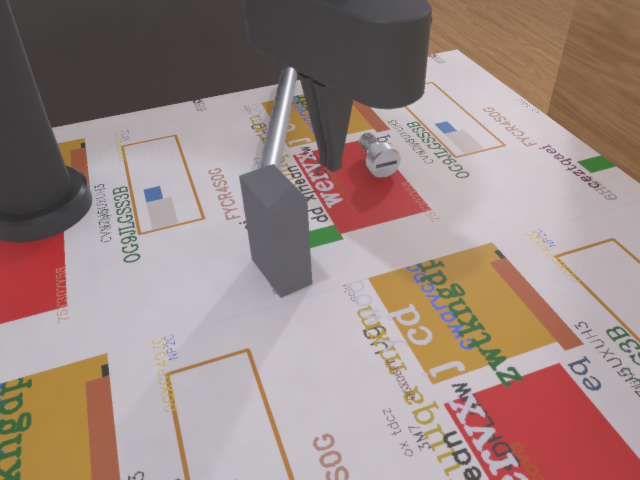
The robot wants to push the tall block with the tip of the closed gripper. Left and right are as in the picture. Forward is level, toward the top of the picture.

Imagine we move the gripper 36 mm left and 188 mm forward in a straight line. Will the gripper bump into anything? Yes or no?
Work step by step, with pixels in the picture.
Path of the gripper's tip: (330, 166) to (290, 58)
Height above the table: 73 mm to 73 mm
Nothing is in the way.
Answer: No
